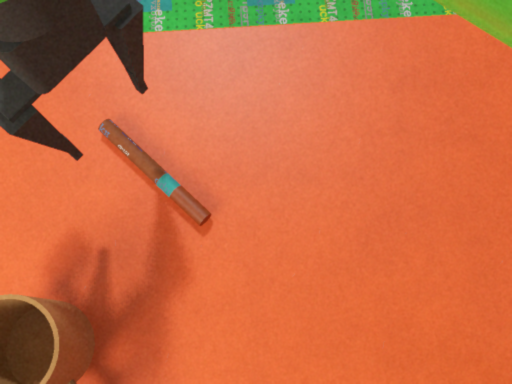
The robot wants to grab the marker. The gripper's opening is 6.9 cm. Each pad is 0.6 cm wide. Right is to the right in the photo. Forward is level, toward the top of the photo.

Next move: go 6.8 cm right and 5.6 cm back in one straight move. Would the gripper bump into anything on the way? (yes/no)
no
